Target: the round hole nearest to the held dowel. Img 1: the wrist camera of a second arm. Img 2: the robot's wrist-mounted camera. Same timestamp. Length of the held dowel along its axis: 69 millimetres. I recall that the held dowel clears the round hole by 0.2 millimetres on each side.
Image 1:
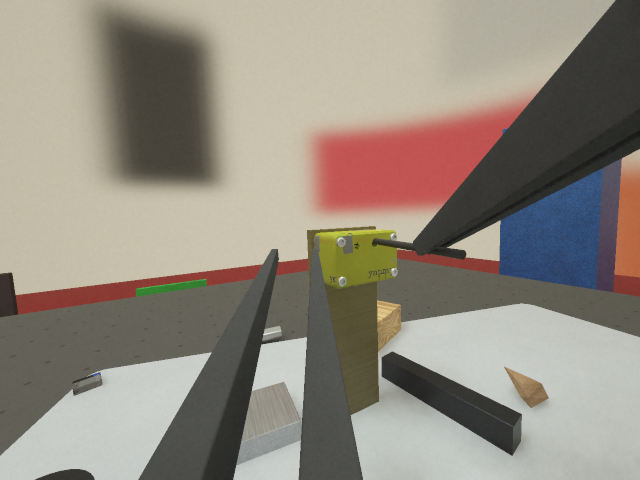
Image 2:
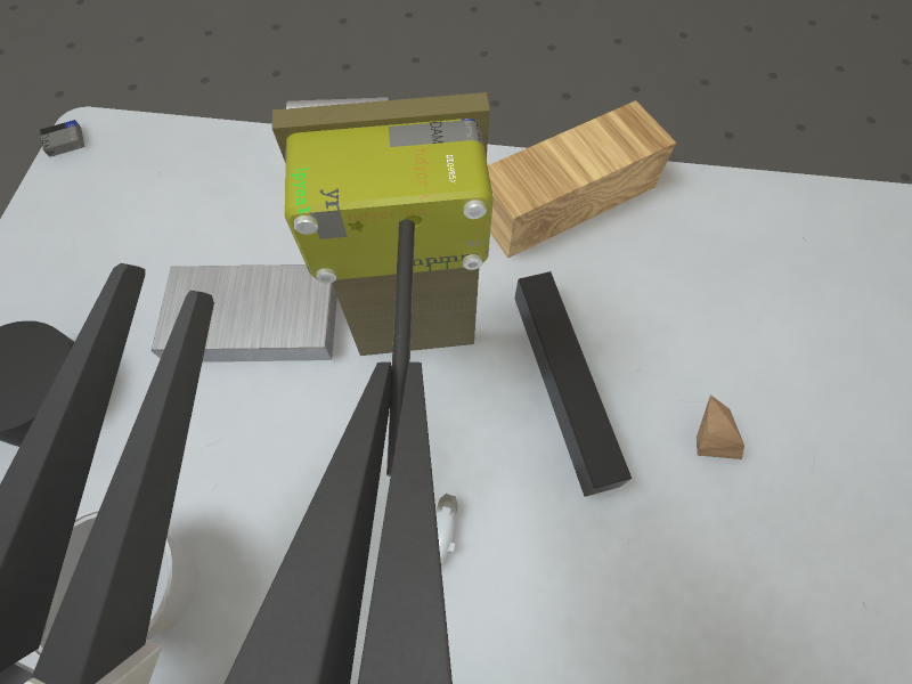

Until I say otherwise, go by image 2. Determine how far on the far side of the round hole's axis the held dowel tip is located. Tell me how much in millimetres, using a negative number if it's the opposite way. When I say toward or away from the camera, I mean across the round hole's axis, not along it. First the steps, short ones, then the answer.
Image 2: tip at (406, 224), round hole at (413, 221)
Image 1: tip at (375, 241), round hole at (374, 244)
Let g be the gap along the axis, d the offset away from image 2's camera, and s the offset to the right in image 2
s ≈ -1.8 mm
In image 2 it looks 0.7 mm out along the axis: 0.79 g + 0.61 d = 0.7
In image 1 it looks -2.3 mm across the axis (down is positive): 0.99 d - 0.15 s = -2.3
Solving: g = 2.9 mm, d = -2.6 mm
Final answer: -2.6
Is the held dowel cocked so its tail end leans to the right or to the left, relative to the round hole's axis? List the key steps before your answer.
Tip at (406, 224)
50 mm back along its center line: (399, 395)
If it were straight, that would be at (422, 392)
The difference has a component of 23.0 px to the left
At about 4.14 px/mm, that's 23.0 / 4.14 = 5.6 mm
Its tail end leans asin(5.6 / 50) = 6° that way, so its tip points to the right
Final answer: Left
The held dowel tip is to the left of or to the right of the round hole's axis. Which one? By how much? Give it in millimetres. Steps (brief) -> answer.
Tip at (406, 224), round hole at (413, 221)
Gap along the axis ≈ 2.8 mm
Pushed straight in, it lands at (406, 216)
Its miss has a component of 6.5 px to the left
Scale that way ≈ 3.54 px/mm
Offset = 6.5 / 3.54 = 1.8 mm
Final answer: 1.8 mm left
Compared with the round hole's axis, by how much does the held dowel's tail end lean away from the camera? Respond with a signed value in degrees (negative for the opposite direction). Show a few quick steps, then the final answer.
If it were straight, the held dowel would be seen about 53° from end-on
It's seen about 55° from end-on
Its tail end leans 55 - 53 = 2° further from the camera, so its tip points nearer to the camera
Final answer: 2
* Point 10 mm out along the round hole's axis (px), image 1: (384, 245)
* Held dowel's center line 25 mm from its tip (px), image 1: (398, 244)
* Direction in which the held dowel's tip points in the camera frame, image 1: [-0.37, -0.09, 0.92]
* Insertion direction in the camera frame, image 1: [-0.47, -0.06, 0.88]
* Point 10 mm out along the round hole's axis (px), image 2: (416, 250)
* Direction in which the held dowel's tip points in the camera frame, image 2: [0.00, -0.91, 0.40]
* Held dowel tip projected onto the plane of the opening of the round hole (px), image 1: (372, 240)
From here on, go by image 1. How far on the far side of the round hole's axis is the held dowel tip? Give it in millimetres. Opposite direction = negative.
-2.2
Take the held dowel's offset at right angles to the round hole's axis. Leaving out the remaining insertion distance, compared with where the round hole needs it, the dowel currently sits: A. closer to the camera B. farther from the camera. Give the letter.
A
